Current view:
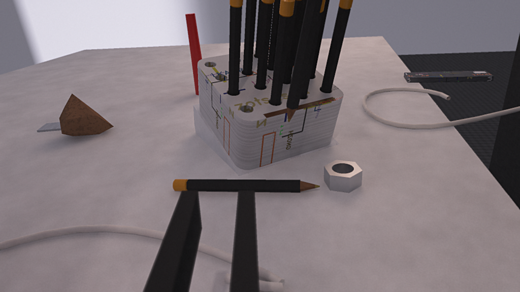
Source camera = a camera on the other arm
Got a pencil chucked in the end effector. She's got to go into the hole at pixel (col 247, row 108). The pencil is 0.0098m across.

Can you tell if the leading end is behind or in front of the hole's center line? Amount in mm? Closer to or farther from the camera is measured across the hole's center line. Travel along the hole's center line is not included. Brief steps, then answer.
Leading end at x=288, y=121, hole at x=247, y=108
Gap along the axis ≈ 3.7 mm
Pushed straight in, it lands at x=288, y=125
Its miss has a component of 12.6 px toward the viewer
Scale that way ≈ 0.74 px/mm
Offset = 12.6 / 0.74 = 17.0 mm
=> in front, 17.0 mm
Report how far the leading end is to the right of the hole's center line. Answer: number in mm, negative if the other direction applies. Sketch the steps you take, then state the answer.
Leading end at x=288, y=121, hole at x=247, y=108
Gap along the axis ≈ 3.7 mm
Pushed straight in, it lands at x=288, y=125
Its miss has a component of 42.6 px to the right
Scale that way ≈ 1.26 px/mm
Offset = 42.6 / 1.26 = 33.8 mm
=> 33.8
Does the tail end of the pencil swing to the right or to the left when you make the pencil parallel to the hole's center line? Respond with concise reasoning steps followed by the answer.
Leading end at x=288, y=121
50 mm back along its center line: x=301, y=63
If it were straight, that would be at x=298, y=62
The difference has a component of 3.1 px to the right
At about 1.48 px/mm, that's 3.1 / 1.48 = 2.1 mm
Its tail end leans asin(2.1 / 50) = 2° that way, so its leading end points to the left
=> left
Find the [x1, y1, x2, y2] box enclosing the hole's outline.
[240, 104, 253, 112]
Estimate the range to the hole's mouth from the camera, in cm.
28.9 cm
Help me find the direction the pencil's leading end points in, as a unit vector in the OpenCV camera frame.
[-0.12, 0.75, 0.65]
